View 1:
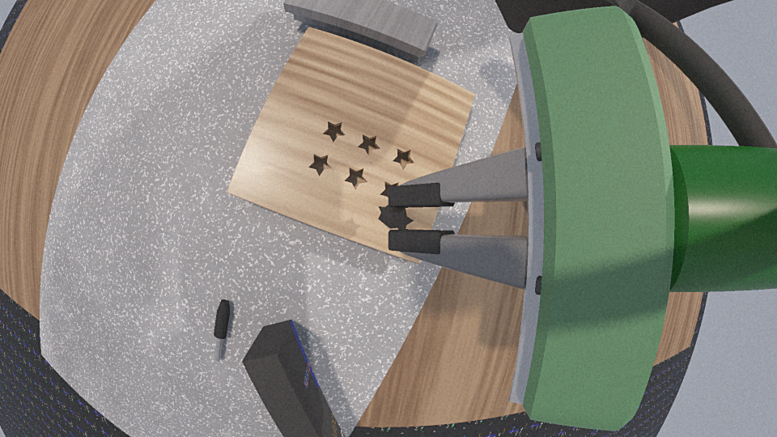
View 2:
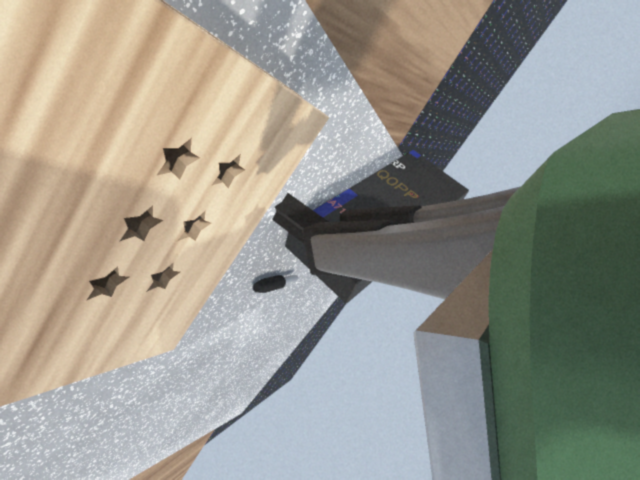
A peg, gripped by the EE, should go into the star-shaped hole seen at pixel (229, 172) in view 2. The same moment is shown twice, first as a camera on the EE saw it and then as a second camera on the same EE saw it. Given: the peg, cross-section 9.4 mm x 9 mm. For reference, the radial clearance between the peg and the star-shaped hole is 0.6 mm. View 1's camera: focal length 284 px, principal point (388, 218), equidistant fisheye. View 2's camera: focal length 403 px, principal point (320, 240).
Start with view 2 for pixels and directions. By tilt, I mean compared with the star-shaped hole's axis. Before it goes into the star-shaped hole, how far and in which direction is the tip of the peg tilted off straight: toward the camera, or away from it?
5° toward the camera
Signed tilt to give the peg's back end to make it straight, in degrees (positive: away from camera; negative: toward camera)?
-5°
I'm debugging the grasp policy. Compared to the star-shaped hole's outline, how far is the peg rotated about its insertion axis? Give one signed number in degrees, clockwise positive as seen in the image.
-20°
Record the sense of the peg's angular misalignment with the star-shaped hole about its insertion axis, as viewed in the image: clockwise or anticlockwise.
anticlockwise
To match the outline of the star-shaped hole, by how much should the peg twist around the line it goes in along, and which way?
Clockwise, 20°.
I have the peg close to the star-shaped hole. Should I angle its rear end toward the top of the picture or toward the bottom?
Bottom
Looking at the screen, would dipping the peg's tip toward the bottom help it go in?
No
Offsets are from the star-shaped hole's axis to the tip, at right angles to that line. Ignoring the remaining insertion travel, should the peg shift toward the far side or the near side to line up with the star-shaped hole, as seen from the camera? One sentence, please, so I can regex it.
It should shift toward the near side.
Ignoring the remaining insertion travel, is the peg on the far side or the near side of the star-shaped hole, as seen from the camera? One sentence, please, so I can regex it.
It is on the far side.
